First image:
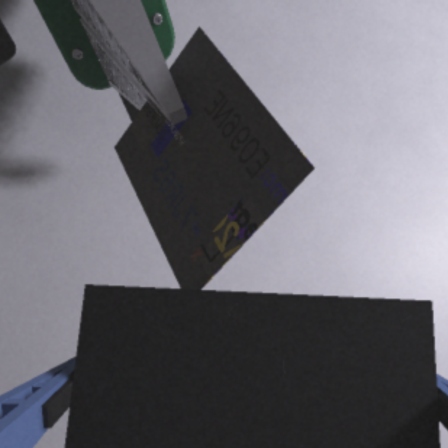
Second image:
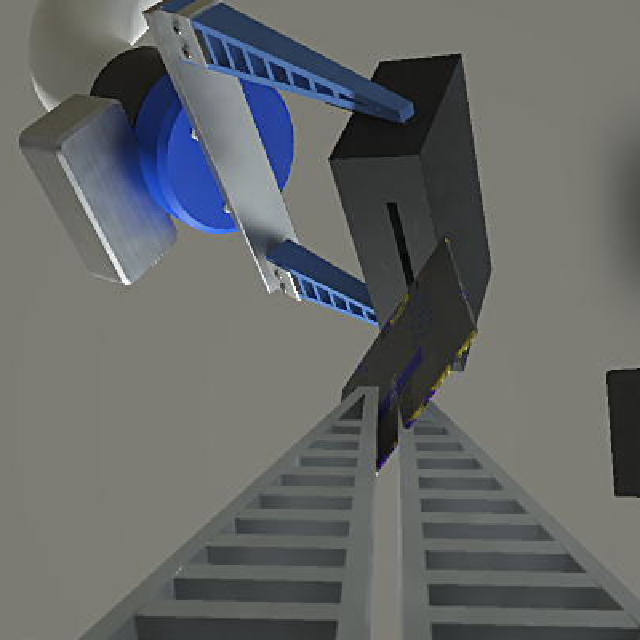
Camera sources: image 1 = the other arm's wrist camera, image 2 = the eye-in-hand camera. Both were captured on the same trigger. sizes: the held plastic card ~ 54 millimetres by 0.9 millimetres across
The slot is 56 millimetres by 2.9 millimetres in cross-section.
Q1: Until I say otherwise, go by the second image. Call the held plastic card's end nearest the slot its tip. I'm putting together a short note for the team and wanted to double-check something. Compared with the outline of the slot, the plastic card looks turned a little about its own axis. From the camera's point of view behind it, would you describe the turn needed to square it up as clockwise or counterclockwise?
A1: Counterclockwise
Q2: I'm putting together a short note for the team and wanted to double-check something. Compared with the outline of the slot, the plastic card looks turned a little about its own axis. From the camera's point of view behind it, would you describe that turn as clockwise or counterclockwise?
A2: Clockwise
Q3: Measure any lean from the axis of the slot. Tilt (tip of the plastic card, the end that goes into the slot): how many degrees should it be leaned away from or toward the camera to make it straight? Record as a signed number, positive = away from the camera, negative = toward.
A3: -32°
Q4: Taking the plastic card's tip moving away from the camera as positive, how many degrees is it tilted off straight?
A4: 32°
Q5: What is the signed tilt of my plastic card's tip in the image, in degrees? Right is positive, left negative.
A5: -6°
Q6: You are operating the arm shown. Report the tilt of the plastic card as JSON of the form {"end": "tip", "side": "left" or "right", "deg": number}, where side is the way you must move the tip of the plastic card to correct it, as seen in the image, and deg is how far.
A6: {"end": "tip", "side": "right", "deg": 6}
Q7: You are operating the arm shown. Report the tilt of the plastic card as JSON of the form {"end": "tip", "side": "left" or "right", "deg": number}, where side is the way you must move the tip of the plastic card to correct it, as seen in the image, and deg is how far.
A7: {"end": "tip", "side": "right", "deg": 6}
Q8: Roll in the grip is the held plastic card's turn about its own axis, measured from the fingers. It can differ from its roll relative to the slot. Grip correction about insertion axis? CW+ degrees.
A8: -32°
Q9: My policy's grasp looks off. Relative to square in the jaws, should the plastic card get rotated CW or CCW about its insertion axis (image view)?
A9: CCW
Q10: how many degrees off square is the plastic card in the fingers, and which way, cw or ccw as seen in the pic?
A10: 32° cw
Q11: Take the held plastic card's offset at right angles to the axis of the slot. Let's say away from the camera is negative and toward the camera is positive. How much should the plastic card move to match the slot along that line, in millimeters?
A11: -4.4 mm
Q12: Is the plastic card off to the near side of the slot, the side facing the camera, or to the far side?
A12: near
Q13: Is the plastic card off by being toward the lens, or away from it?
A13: Toward the lens, 4.4 mm.
